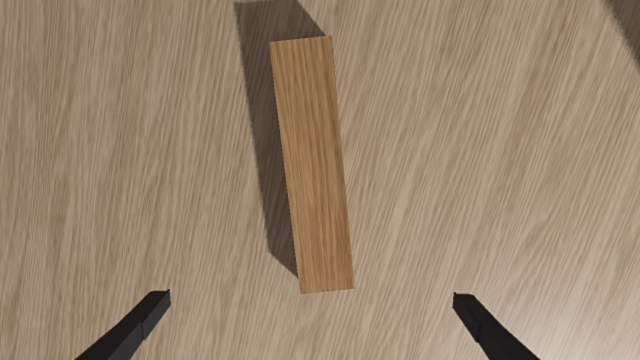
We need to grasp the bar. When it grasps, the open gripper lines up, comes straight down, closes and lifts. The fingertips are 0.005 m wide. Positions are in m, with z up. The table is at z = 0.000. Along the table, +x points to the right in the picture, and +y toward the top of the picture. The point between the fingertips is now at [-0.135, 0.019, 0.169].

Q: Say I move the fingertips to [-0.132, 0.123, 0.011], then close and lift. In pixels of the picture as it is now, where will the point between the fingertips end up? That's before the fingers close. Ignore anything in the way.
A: [318, 33]

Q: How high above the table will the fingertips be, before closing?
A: 0.011 m

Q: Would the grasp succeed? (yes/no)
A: no

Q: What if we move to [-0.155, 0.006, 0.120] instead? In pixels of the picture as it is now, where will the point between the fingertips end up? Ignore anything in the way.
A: [268, 266]

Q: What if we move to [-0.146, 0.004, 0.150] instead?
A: [282, 307]

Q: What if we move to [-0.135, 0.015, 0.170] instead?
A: [312, 312]

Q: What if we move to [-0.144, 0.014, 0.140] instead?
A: [290, 270]

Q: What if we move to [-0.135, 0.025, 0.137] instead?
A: [313, 240]

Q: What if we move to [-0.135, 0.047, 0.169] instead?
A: [312, 208]

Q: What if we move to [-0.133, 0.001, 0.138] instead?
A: [319, 299]

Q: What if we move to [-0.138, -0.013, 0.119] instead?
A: [306, 305]
